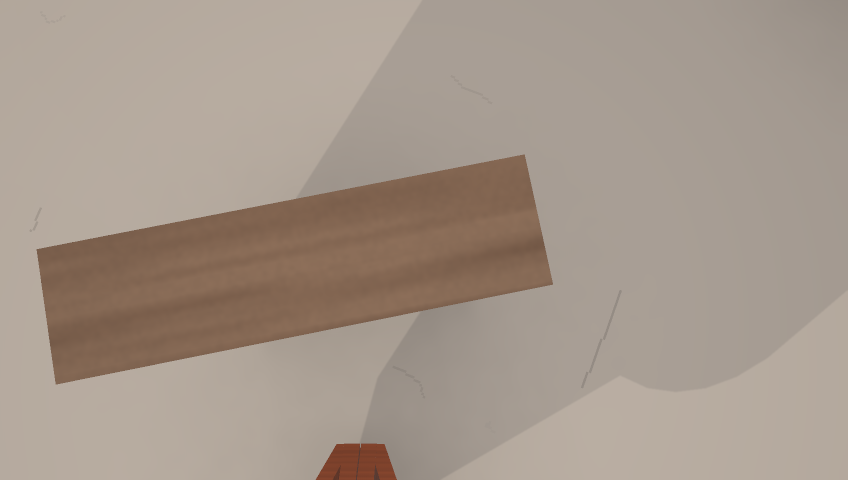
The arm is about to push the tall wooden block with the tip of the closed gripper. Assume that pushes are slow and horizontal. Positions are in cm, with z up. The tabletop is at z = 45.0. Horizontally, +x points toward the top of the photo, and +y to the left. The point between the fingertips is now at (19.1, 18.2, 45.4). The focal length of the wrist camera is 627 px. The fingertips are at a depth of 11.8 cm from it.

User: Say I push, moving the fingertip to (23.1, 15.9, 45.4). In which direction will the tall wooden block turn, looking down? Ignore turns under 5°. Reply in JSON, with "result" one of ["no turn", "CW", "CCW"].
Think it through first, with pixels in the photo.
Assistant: The push goes from (362, 478) to (482, 266).
In the photo, it goes mostly up.
The center of mass is at (341, 279). Projected to the push's height, it's at (359, 285).
The push's line passes right of the center of mass.
Pushing up, right of the center of mass, turns it counterclockwise.
Answer: {"result": "CCW"}
